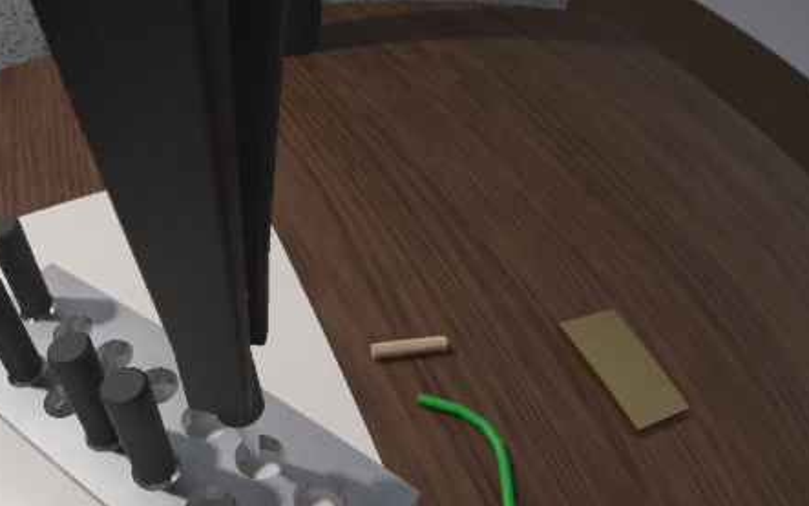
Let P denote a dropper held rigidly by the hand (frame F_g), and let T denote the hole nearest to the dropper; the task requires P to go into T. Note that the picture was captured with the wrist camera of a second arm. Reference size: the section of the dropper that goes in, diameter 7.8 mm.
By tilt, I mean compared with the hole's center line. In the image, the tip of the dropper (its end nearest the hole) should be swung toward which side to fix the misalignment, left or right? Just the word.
left
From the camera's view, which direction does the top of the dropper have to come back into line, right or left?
Right
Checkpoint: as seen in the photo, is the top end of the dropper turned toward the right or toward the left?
left
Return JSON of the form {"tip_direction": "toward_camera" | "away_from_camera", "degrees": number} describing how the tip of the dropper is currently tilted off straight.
{"tip_direction": "away_from_camera", "degrees": 6}
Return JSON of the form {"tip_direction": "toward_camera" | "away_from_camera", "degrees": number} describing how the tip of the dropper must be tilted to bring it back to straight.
{"tip_direction": "toward_camera", "degrees": 6}
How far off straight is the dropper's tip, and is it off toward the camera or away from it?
6°, away from the camera
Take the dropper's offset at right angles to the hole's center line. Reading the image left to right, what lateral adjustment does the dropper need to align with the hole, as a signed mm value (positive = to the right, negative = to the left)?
+1.0 mm
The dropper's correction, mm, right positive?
1.0 mm
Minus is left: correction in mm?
1.0 mm
